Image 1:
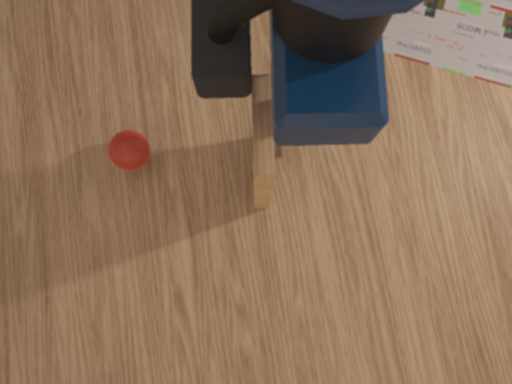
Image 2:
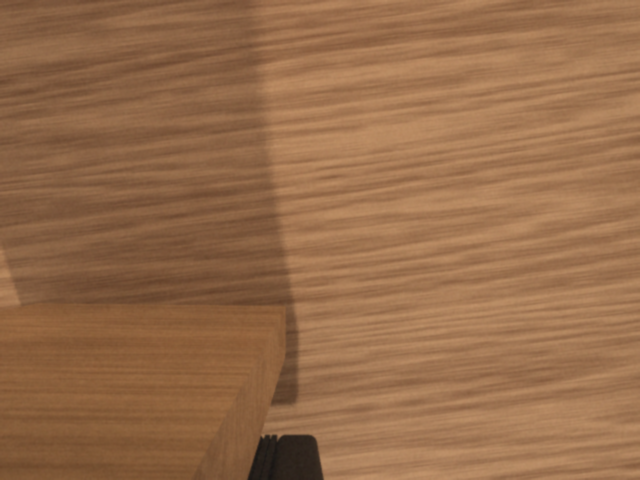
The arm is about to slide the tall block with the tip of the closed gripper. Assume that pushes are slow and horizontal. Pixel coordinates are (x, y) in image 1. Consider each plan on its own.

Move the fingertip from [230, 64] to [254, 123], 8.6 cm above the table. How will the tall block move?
It starts to tip over.

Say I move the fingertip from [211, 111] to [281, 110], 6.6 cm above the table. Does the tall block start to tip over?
Yes
